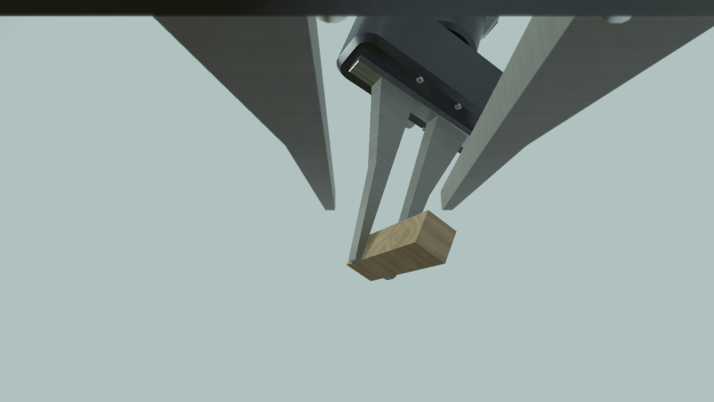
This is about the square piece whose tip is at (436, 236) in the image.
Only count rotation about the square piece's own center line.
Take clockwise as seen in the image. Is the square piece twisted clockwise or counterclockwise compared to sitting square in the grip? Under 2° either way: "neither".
clockwise
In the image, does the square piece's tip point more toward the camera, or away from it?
toward
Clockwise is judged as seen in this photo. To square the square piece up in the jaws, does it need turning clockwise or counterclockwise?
counterclockwise
